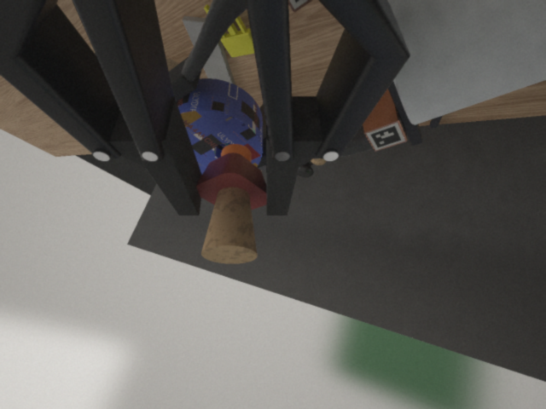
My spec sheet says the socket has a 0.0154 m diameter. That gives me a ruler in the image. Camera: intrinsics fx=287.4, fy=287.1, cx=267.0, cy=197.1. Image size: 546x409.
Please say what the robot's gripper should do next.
Swing the gripped component's tail end 3 deg to the near side, pivoting on its tip. Shift the gripped component 5 mm left and 12 mm to the far side. Then guide it straight in.
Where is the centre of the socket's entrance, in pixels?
(227, 152)
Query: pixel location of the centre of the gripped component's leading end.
(236, 153)
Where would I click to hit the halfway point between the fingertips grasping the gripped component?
(234, 196)
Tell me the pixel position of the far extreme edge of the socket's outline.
(227, 161)
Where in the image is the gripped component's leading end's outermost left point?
(222, 151)
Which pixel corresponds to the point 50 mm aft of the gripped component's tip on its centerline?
(230, 246)
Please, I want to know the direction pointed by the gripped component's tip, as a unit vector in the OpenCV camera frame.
[0.00, -0.86, 0.50]
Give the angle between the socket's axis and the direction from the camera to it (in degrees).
48 deg
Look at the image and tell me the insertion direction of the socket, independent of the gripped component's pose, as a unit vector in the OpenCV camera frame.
[0.00, -0.84, 0.55]
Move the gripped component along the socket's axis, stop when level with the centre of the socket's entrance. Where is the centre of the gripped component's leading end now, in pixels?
(237, 138)
